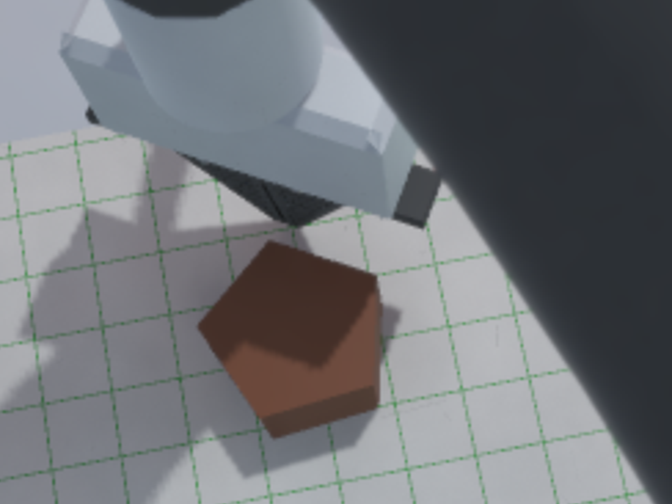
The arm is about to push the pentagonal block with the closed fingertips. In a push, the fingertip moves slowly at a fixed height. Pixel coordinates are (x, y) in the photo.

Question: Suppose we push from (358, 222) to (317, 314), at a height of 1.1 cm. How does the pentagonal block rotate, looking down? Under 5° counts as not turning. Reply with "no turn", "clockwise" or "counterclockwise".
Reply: no turn
